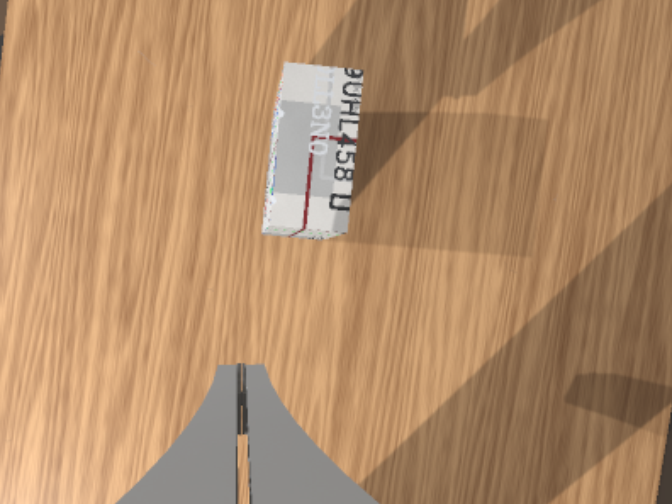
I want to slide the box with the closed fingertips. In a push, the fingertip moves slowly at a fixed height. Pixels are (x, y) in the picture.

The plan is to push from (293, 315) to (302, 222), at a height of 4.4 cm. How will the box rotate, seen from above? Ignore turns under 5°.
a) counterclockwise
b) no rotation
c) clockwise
b
